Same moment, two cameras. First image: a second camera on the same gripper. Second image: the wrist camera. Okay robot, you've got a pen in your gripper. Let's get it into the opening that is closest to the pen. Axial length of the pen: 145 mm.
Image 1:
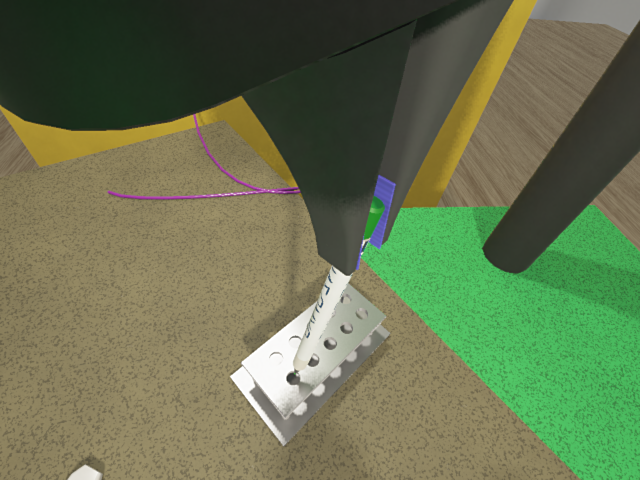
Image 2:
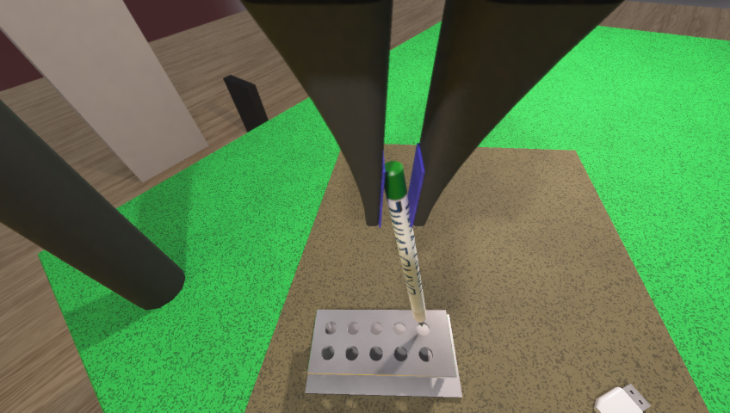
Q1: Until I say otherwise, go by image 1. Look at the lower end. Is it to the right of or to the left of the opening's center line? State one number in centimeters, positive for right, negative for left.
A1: +0.09
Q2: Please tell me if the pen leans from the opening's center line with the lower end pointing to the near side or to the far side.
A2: near side
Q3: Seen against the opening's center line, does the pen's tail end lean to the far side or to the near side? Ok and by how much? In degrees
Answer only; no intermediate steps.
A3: far side, 3 degrees
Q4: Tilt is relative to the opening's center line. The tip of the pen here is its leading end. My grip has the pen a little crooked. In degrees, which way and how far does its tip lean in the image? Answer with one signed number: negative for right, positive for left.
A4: 8°
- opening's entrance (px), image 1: (293, 377)
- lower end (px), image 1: (294, 373)
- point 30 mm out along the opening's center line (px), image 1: (294, 360)
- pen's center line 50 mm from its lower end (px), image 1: (311, 337)
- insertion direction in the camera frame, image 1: [-0.09, 0.66, 0.75]
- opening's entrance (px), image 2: (423, 328)
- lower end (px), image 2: (421, 326)
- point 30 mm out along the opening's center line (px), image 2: (426, 312)
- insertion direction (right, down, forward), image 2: [0.08, 0.67, 0.74]
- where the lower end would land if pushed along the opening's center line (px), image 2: (421, 328)
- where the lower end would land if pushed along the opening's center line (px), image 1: (294, 376)
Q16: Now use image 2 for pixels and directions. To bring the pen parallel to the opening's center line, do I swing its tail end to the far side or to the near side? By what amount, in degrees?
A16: near side, 1 degree
